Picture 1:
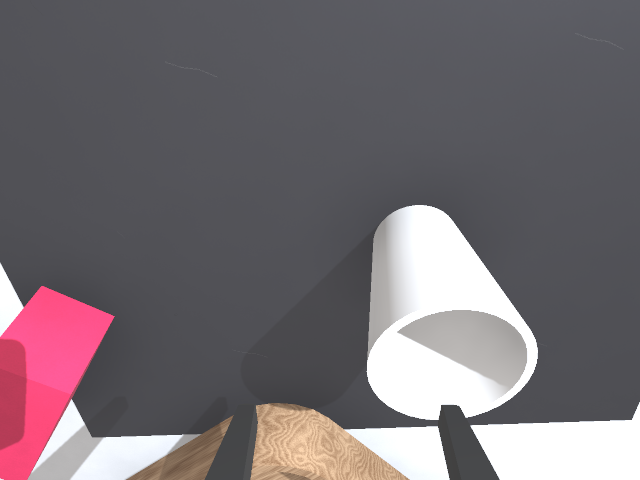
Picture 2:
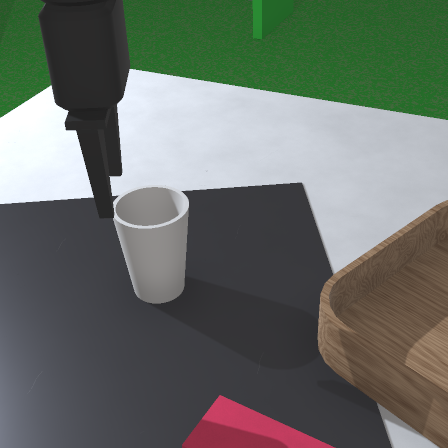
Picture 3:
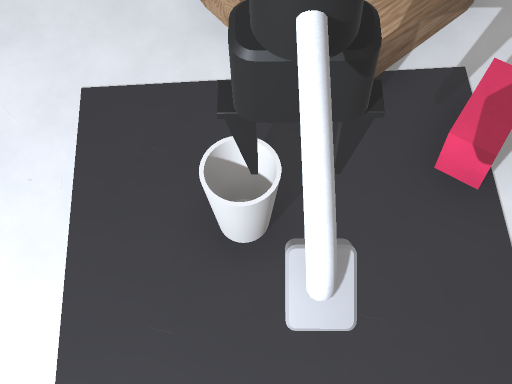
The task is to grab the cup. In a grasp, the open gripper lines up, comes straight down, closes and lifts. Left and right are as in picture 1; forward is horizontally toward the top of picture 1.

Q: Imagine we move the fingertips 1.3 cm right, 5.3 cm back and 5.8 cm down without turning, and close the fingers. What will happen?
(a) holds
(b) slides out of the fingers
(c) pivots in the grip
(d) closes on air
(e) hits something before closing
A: e

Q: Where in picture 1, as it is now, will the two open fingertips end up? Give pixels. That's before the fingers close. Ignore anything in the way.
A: [310, 379] and [426, 380]

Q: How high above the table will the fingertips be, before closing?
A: 6.3 cm

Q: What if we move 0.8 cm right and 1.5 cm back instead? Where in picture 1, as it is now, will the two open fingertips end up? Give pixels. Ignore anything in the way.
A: [285, 445] and [458, 446]

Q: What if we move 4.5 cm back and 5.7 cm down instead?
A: [280, 369] and [399, 369]

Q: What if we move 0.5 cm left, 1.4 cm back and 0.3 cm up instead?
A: [241, 453] and [417, 454]

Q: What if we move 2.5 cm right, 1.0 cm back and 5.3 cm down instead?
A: [340, 313] and [473, 313]

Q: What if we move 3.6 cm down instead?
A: [269, 325] and [418, 325]

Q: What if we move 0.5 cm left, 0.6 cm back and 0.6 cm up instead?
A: [239, 444] and [423, 445]
